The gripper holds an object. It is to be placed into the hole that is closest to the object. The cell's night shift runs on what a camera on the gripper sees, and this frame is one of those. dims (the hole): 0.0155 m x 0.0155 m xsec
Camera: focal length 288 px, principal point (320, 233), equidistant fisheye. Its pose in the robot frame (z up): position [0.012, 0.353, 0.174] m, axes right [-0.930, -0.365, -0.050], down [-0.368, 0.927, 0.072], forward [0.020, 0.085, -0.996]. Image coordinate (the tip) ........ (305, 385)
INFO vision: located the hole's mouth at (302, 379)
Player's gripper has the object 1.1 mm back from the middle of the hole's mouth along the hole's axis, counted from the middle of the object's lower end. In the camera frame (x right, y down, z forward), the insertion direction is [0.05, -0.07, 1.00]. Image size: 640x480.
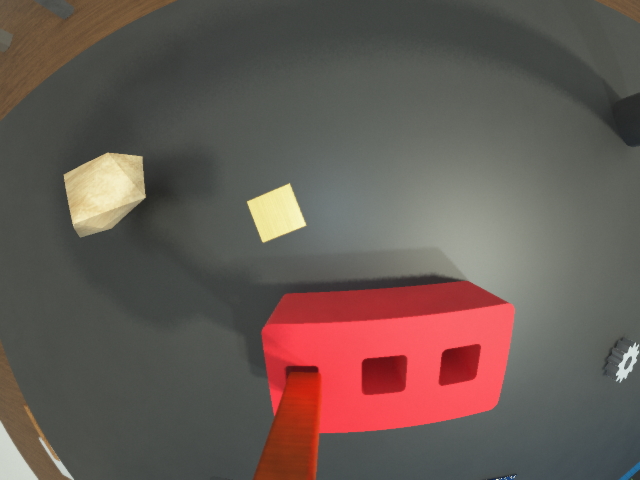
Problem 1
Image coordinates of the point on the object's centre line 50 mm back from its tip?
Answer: (292, 452)
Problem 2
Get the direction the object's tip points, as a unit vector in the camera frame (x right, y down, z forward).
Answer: [0.04, 0.05, 1.00]
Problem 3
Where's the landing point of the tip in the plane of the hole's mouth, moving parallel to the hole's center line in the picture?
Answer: (305, 384)
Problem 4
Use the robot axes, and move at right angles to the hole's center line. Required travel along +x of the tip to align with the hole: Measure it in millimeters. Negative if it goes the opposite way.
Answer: 2.3
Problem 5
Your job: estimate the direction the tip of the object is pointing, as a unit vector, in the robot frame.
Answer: [-0.03, 0.12, -0.99]
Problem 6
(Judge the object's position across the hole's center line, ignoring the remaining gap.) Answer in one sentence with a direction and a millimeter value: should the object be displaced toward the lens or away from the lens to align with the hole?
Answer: It should be displaced 2.4 mm toward the lens.
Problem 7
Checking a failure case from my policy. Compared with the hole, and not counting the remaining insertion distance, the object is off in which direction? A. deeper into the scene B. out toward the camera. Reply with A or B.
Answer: A
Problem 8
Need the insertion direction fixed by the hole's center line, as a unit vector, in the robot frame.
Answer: [0.00, 0.00, -1.00]
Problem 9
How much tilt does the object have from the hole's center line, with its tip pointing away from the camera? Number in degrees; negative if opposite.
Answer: 7
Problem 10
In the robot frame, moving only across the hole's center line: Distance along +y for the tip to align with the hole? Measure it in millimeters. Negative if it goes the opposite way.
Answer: -2.0
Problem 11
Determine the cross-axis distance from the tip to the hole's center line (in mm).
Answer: 3.0 mm
